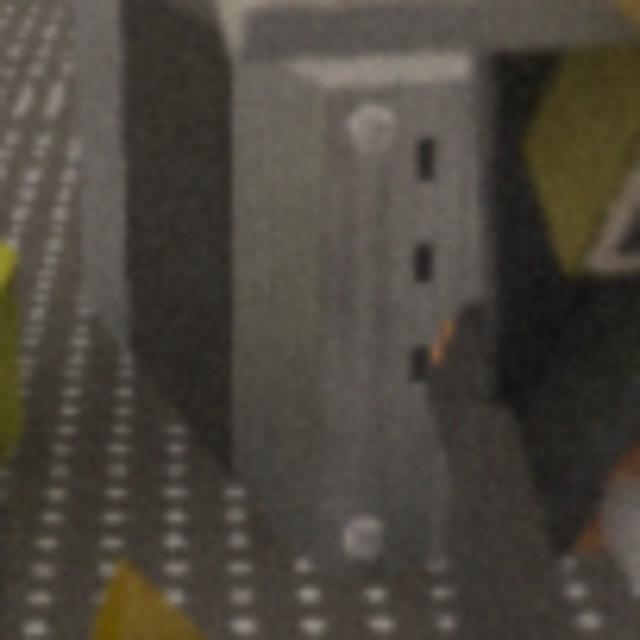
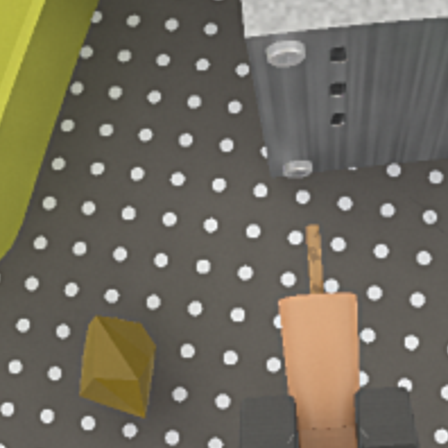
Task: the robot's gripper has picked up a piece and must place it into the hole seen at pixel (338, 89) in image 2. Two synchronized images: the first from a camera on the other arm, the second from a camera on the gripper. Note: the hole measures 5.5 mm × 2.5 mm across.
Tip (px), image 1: (445, 341)
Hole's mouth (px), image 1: (424, 265)
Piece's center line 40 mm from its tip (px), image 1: (592, 477)
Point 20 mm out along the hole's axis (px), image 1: (492, 311)
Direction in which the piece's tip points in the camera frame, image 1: [-0.25, -0.36, 0.90]
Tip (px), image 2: (312, 229)
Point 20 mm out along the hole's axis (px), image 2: (353, 205)
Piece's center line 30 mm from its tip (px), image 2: (326, 417)
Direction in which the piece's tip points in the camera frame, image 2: [-0.08, -0.99, 0.09]
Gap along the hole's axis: 22.6 mm
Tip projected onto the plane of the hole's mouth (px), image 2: (297, 99)
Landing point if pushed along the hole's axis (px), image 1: (373, 286)
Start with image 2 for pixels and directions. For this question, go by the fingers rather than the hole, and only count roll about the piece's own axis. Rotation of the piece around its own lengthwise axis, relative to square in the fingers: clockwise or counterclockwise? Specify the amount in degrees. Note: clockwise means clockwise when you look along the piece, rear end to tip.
Unclear from this view: probably between 14° clockwise and 19° counterclockwise. I'd look again from closer, or from another side.
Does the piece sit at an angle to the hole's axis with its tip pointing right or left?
Right
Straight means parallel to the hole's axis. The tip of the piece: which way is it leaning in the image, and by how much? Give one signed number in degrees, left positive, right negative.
-3°
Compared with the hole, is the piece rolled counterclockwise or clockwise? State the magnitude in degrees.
Unclear from this view: somewhere between 23° clockwise and 10° counterclockwise. I'd look again from closer, or from another side.
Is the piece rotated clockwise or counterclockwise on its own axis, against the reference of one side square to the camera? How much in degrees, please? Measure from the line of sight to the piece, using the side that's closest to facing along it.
Can't tell exactly from this view: somewhere between 4° clockwise and 29° counterclockwise. I'd look again from closer, or from another side.
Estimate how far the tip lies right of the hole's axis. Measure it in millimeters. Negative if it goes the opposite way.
-6.9
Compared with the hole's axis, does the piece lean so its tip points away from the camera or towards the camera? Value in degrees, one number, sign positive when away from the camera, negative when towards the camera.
-1
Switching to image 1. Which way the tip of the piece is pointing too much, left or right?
It points too much to the right.
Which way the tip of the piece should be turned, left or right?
It should be turned to the left.
